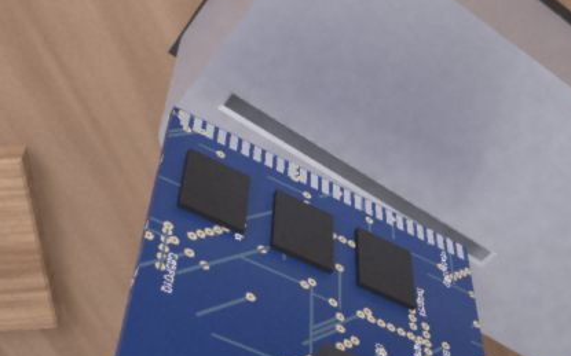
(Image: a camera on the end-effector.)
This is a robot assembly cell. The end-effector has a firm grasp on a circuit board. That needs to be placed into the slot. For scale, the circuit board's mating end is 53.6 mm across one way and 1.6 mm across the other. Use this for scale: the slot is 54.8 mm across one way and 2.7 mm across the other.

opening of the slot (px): [366, 186]
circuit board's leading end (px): [327, 183]
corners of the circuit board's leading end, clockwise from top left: [178, 107], [463, 244], [457, 250], [174, 115]
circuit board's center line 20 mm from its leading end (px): [327, 266]
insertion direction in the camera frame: [-0.03, -0.65, 0.76]
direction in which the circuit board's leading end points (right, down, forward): [-0.03, -0.65, 0.76]
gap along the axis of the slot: 6.1 mm
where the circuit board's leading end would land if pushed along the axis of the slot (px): [327, 161]
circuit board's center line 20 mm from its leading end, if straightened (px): [327, 266]

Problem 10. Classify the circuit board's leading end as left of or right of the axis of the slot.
left

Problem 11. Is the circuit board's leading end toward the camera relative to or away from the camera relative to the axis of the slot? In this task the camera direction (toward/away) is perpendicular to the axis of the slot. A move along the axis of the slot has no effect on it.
toward

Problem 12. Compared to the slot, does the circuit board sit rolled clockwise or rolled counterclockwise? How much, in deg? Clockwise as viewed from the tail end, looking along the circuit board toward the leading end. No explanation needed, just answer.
6° counterclockwise

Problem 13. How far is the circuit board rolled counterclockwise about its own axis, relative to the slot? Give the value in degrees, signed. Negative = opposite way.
+6

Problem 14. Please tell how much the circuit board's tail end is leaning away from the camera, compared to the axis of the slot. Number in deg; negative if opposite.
0

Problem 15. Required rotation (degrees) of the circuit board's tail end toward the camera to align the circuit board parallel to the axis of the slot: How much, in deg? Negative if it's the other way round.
0
